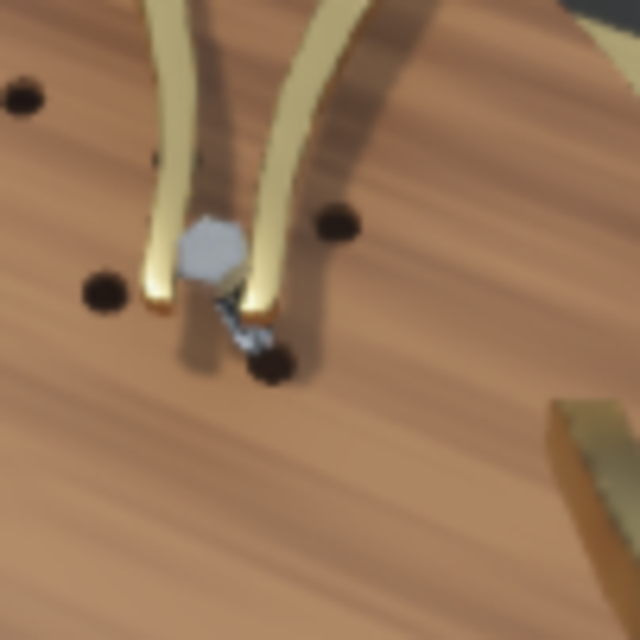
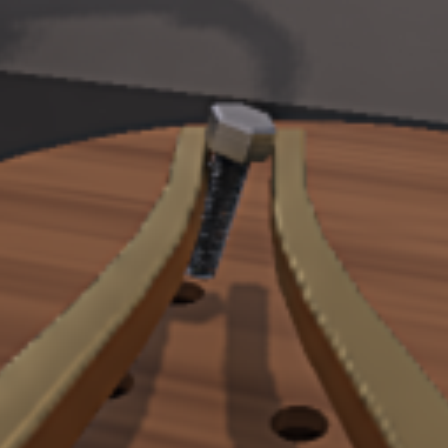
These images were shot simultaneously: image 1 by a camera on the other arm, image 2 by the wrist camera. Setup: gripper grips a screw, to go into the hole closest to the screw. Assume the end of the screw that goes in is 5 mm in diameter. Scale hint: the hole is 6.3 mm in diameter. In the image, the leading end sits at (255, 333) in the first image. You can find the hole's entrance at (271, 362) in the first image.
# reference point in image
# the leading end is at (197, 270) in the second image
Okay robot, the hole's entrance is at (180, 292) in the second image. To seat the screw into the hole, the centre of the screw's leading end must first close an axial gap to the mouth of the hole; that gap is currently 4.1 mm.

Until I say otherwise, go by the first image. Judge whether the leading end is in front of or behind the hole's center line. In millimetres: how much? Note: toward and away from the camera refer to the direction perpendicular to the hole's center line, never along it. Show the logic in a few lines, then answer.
The first image: leading end at (255, 333), hole at (271, 362)
The second image: leading end at (197, 270), hole at (180, 292)
Let g be the gap along the axis, d the offset away from the first image's camera, and s the offset to the right in the first image
s ≈ -2.3 mm
In the first image it looks 3.2 mm out along the axis: 0.42 g + 0.91 d + 0.01 s = 3.2
In the second image it looks 2.7 mm out along the axis: 0.88 g - 0.48 d + 0.04 s = 2.7
Solving: g = 4.1 mm, d = 1.7 mm
=> Behind, 1.7 mm

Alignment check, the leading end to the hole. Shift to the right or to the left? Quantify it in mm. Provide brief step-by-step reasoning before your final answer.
Leading end at (255, 333), hole at (271, 362)
Gap along the axis ≈ 4.1 mm
Pushed straight in, it lands at (254, 347)
Its miss has a component of 18.8 px to the left
Scale that way ≈ 8.13 px/mm
Offset = 18.8 / 8.13 = 2.3 mm
=> Right, 2.3 mm

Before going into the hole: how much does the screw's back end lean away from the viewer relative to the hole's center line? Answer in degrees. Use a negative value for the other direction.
1

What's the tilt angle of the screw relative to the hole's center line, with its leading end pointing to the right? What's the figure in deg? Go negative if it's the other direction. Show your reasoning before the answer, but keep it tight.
Leading end at (255, 333)
20 mm back along its center line: (212, 254)
If it were straight, that would be at (261, 257)
The difference has a component of 49.1 px to the left
At about 8.72 px/mm, that's 49.1 / 8.72 = 5.6 mm
Its back end leans asin(5.6 / 20) = 16° that way, so its leading end points to the right
=> 16

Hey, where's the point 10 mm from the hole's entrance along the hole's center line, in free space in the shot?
(275, 326)

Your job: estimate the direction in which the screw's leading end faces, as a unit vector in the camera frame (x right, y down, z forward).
[0.30, 0.56, 0.77]

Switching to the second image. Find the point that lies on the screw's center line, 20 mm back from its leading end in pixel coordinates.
(242, 129)

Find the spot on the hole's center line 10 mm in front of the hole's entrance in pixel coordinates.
(179, 221)

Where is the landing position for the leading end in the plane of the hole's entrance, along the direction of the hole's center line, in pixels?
(197, 299)
